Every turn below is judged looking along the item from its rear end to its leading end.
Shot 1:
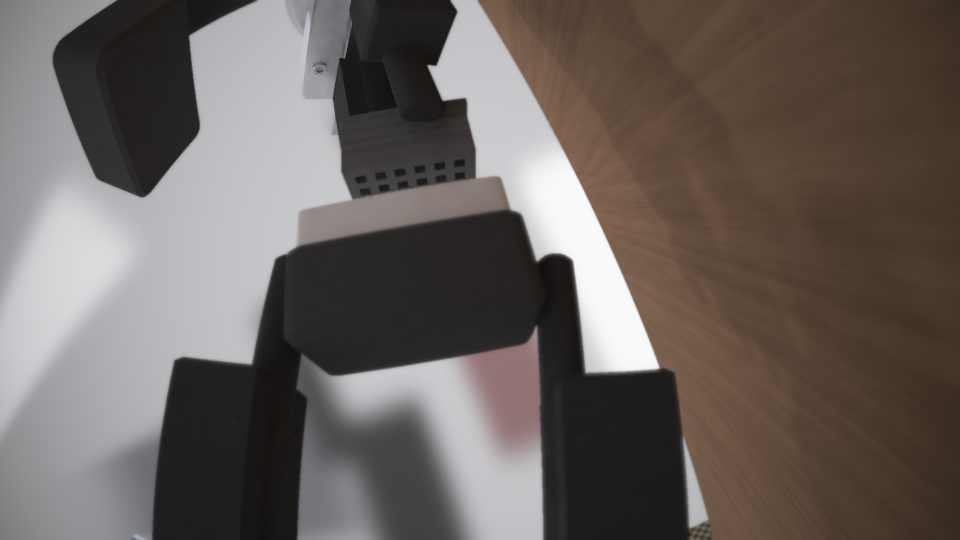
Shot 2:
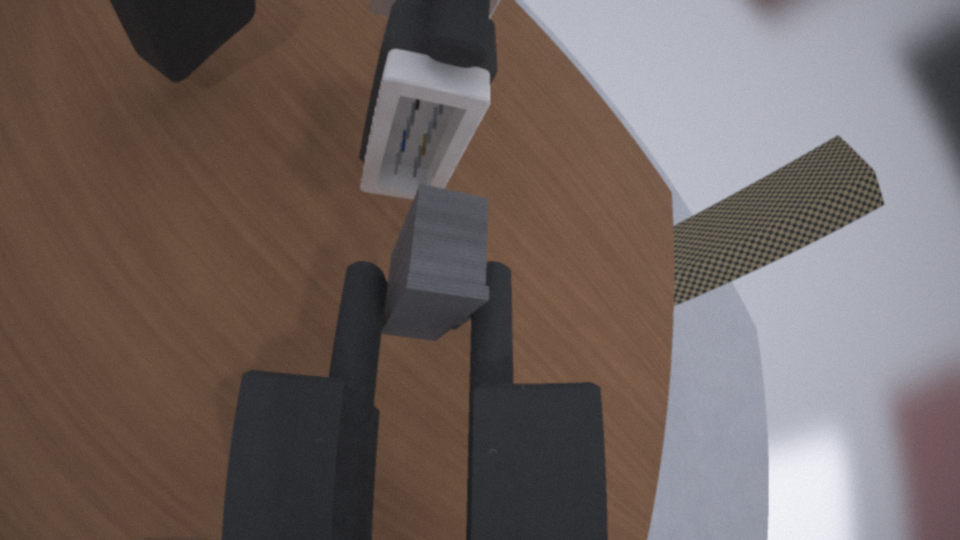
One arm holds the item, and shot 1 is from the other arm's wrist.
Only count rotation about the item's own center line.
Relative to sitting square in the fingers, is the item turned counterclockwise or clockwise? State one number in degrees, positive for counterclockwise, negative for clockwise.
-21
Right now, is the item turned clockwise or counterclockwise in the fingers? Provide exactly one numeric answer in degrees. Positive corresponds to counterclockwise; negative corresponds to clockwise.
-21
